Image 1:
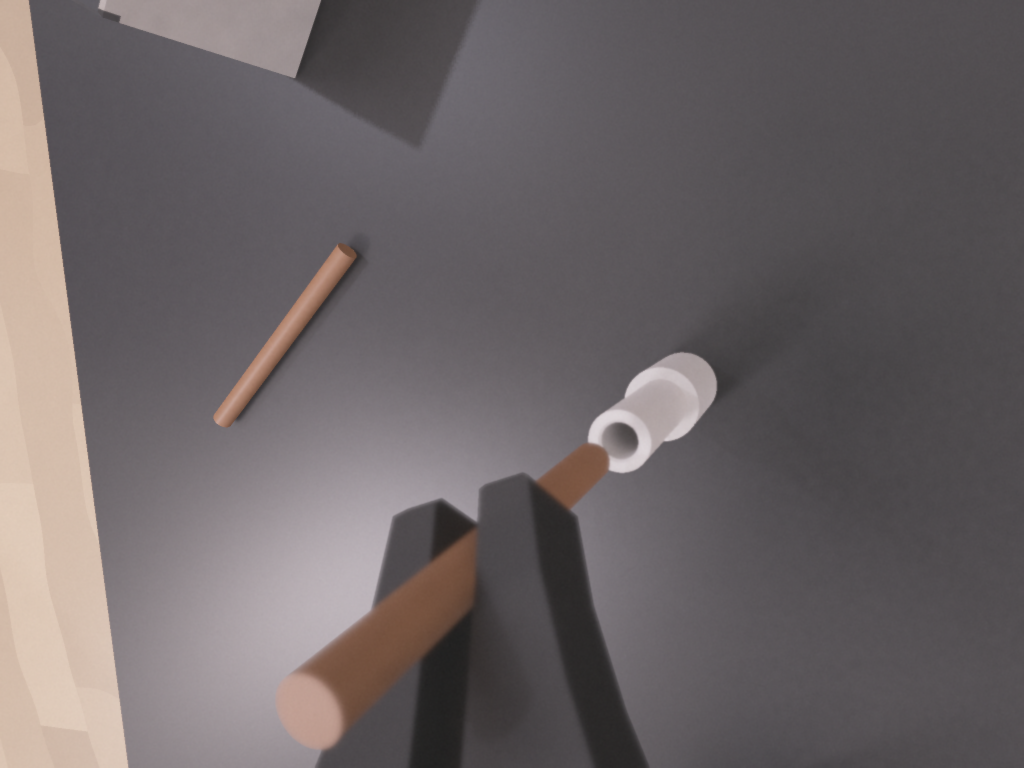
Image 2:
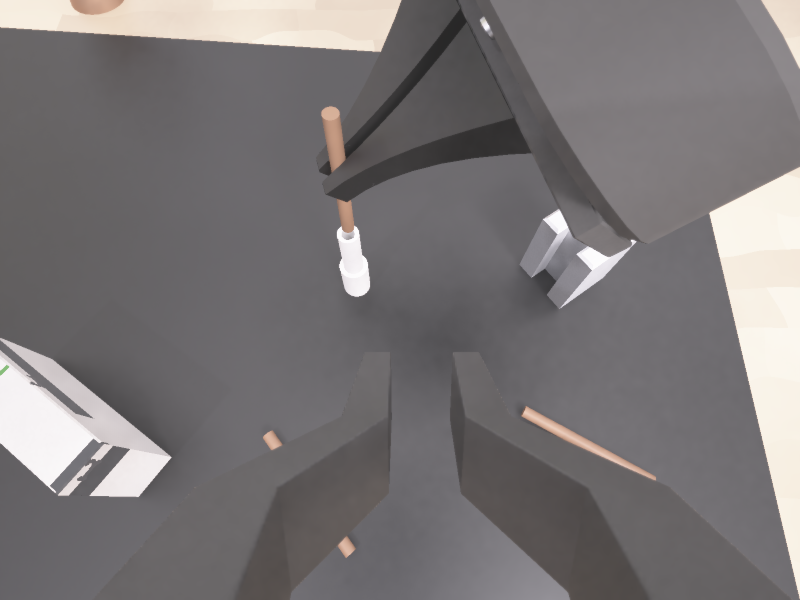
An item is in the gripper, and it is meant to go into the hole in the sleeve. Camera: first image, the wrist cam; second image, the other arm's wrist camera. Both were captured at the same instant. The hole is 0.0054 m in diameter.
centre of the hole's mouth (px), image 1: (619, 441)
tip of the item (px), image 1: (591, 460)
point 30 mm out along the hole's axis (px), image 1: (544, 507)
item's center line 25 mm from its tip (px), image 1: (518, 525)
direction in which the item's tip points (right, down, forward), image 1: [0.39, -0.17, 0.90]
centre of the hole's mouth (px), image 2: (348, 233)
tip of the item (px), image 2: (348, 227)
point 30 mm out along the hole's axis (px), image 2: (339, 188)
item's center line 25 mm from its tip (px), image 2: (342, 188)
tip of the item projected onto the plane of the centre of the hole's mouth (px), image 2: (349, 237)
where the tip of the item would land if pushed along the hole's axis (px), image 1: (607, 447)
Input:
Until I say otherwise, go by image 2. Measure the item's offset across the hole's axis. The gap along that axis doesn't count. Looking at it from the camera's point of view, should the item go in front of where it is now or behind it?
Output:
behind
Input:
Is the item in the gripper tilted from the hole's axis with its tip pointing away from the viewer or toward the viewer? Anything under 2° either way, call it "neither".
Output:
neither
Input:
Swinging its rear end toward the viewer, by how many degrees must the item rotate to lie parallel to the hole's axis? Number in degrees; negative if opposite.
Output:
-0.6
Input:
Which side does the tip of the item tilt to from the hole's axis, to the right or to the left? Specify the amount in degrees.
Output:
0.6° left
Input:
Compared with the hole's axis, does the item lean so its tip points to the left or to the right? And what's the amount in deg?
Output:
0.6° left
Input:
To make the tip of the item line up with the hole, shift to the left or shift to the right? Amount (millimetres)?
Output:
0.5 mm left
